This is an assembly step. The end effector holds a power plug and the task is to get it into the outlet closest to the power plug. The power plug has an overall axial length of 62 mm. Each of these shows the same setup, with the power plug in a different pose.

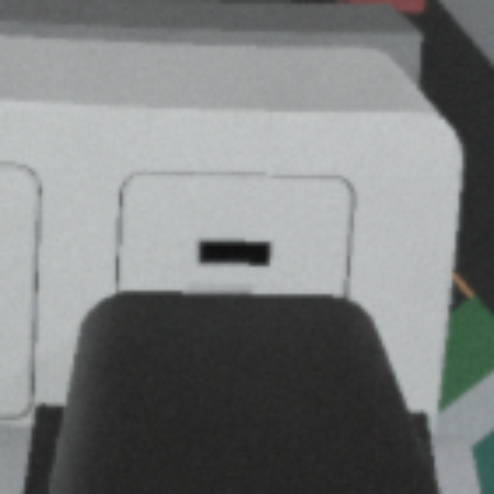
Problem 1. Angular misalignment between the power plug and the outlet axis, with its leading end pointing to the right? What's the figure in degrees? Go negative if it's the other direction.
0

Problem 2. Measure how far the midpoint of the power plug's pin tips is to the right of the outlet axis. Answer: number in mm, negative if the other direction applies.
-1.9

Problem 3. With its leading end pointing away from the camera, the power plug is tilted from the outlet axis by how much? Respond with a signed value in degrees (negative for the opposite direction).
0

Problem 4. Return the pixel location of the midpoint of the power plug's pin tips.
(215, 347)

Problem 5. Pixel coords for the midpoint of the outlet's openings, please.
(230, 307)

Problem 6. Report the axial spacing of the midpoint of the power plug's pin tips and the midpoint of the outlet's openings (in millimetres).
10.7 mm

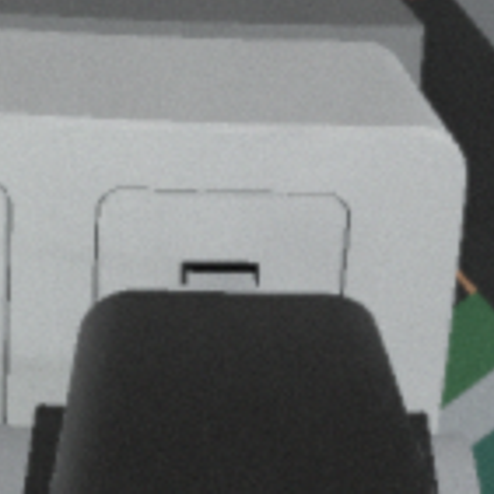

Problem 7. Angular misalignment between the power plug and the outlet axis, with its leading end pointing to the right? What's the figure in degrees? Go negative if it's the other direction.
0

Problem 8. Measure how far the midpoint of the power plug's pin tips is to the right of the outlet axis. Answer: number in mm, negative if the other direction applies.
0.0

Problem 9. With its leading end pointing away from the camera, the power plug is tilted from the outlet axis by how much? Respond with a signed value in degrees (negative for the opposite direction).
0

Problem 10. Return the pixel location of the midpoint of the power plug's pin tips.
(216, 336)

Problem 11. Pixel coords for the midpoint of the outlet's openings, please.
(216, 331)

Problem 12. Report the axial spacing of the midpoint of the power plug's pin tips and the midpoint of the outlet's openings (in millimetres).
1.2 mm

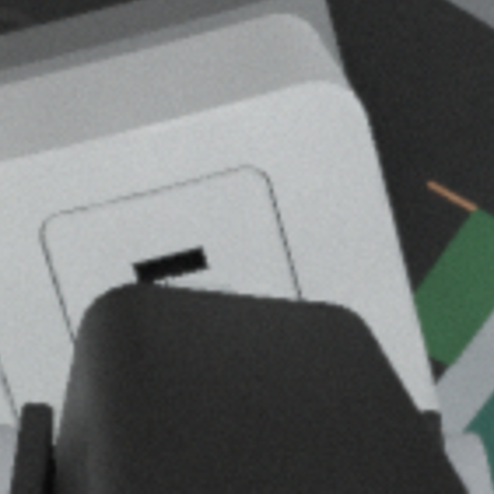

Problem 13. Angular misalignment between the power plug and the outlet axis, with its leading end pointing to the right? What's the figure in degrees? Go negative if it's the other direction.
-4

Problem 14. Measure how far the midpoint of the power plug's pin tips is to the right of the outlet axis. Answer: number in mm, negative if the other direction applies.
-0.3

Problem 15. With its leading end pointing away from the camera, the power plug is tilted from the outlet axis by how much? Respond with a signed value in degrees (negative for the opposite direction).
1

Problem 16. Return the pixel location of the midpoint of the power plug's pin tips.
(185, 344)

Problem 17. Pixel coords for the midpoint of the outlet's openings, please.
(186, 318)

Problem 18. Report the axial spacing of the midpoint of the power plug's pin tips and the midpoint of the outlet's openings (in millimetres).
10.0 mm

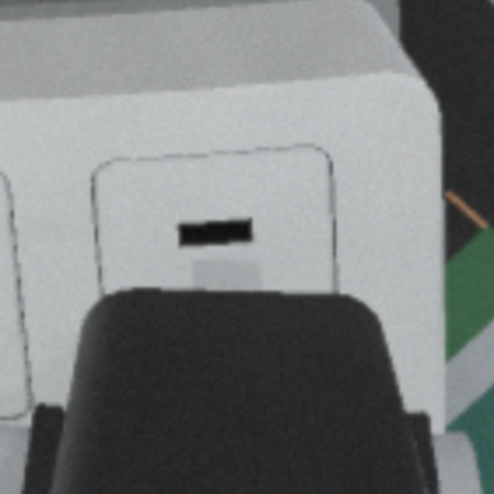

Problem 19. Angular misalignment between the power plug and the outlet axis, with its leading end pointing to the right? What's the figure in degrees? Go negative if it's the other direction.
1

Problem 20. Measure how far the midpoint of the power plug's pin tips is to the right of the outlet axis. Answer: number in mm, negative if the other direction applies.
0.0

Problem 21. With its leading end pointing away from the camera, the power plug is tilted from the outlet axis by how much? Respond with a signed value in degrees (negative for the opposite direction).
-2

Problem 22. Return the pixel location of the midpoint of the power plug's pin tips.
(221, 321)

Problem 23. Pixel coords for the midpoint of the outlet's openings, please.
(219, 288)

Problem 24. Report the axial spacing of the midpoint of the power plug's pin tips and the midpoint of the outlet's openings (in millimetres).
8.2 mm

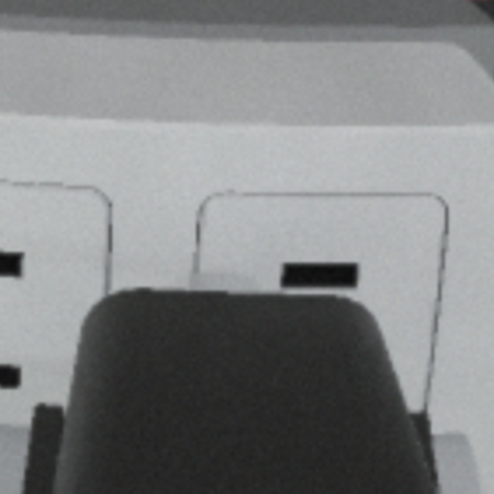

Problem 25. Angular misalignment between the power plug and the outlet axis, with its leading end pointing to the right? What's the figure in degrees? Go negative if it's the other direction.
0

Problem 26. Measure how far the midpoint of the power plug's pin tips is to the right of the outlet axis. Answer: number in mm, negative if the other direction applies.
-9.5

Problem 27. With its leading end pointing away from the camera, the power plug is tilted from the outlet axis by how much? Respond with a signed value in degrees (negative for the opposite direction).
0

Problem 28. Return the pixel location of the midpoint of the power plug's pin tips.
(216, 336)

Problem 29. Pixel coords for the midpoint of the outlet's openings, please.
(315, 333)

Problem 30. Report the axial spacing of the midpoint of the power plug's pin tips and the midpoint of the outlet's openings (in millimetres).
1.0 mm
